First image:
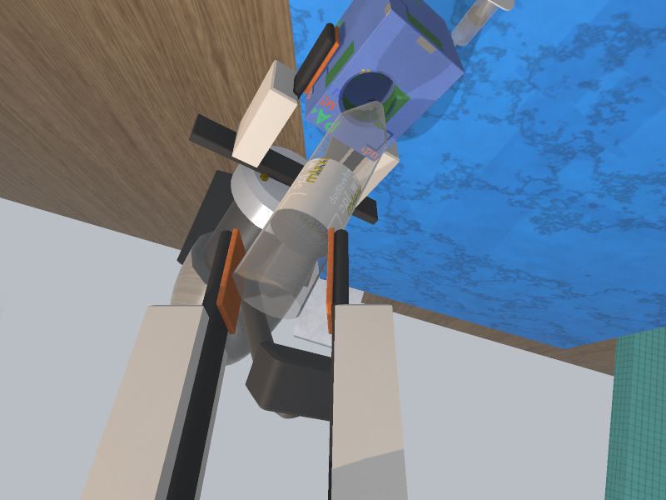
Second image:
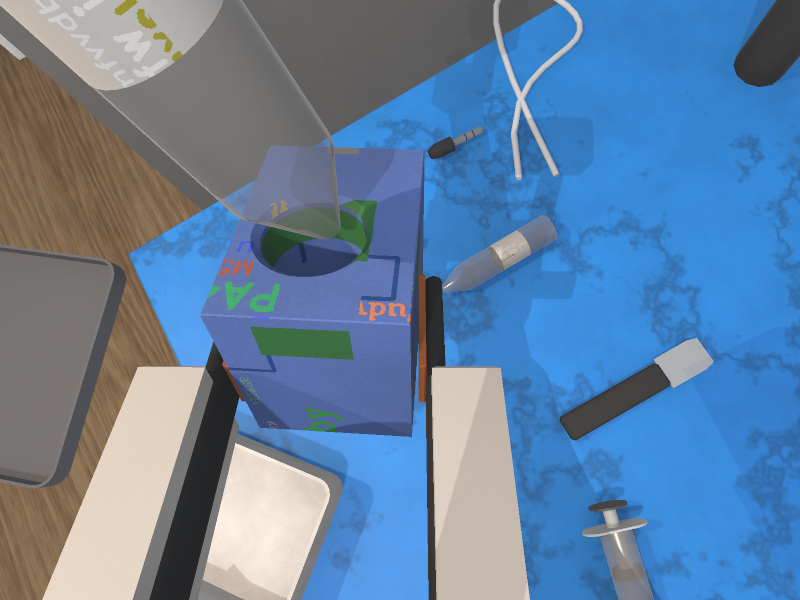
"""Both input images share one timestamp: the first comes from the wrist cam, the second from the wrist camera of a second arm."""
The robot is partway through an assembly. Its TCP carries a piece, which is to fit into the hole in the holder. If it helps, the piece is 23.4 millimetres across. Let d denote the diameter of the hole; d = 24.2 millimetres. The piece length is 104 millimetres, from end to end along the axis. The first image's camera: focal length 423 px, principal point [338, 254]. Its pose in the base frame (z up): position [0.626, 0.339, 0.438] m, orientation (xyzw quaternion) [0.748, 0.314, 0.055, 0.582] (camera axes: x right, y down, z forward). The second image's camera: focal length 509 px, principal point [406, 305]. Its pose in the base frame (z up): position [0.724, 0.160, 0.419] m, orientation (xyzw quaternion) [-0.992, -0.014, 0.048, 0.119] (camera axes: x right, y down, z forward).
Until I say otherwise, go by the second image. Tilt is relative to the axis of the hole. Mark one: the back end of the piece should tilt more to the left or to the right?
right
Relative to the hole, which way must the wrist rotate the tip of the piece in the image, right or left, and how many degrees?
Left, 21 degrees
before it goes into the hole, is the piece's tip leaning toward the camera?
no
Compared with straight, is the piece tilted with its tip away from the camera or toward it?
It's tilted with its tip away from the camera.
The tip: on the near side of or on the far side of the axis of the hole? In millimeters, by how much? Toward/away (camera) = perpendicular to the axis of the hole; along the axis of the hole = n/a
near side, 1 mm
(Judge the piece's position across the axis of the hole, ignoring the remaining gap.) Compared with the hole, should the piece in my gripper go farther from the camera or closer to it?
It should go farther from the camera.
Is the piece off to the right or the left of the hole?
It's off to the right.
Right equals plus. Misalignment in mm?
4 mm
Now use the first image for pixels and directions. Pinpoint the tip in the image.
[376, 106]
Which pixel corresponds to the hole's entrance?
[370, 100]
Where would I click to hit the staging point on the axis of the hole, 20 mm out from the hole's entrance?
[373, 128]
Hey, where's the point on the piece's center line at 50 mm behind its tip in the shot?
[333, 180]
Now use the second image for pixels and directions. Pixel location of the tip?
[328, 228]
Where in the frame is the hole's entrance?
[312, 231]
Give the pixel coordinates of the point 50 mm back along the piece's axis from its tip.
[161, 34]
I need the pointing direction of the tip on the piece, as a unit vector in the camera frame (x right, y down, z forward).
[0.33, 0.40, 0.86]
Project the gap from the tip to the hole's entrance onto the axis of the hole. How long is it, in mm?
1 mm
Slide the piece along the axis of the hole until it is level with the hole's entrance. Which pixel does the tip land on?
[329, 232]
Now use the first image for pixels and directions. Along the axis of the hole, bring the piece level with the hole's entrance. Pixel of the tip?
[376, 105]
